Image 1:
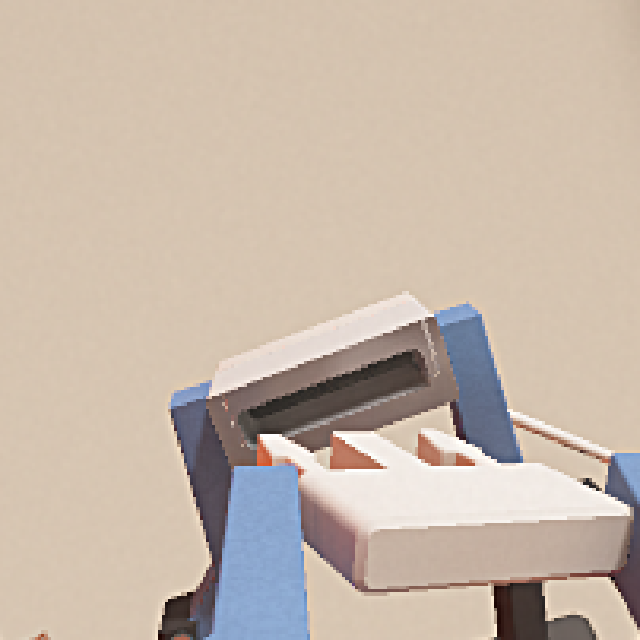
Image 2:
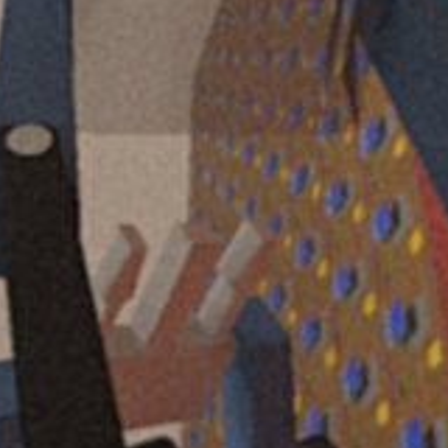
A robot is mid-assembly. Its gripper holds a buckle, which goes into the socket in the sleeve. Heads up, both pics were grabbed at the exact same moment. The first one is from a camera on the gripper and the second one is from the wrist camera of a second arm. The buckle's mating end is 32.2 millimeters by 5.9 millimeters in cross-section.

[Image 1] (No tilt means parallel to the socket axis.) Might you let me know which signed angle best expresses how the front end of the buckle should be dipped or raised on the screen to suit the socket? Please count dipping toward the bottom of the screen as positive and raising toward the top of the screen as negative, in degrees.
+2°
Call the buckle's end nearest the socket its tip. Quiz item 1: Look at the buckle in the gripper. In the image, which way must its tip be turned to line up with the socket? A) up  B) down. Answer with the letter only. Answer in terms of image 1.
B
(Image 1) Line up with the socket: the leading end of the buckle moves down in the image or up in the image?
Up
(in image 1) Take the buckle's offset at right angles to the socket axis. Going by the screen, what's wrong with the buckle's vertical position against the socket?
It's low
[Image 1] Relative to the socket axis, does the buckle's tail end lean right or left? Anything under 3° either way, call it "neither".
Right
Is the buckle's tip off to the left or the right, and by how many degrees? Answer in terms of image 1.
The left, 19°
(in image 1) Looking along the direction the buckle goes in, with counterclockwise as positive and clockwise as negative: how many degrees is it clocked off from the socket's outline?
-23°
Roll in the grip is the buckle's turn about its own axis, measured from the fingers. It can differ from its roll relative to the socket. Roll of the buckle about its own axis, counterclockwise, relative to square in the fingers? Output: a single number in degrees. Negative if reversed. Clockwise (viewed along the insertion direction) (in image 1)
-5
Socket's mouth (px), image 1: (333, 399)
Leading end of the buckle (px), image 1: (349, 451)
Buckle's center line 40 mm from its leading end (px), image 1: (479, 535)
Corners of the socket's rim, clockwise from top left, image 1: (234, 413), (419, 346), (432, 384), (249, 451)
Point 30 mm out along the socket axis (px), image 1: (342, 438)
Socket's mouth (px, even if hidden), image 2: (209, 100)
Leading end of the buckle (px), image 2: (199, 232)
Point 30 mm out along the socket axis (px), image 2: (197, 235)
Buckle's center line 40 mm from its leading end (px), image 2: (124, 394)
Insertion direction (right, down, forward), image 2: [-0.03, -0.79, -0.61]
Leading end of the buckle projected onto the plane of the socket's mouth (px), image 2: (210, 113)
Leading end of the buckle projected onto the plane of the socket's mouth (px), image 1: (340, 415)
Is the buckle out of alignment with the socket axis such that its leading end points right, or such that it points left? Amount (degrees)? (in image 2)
Right, 16°
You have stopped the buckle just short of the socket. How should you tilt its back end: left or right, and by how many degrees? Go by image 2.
Right, 16°
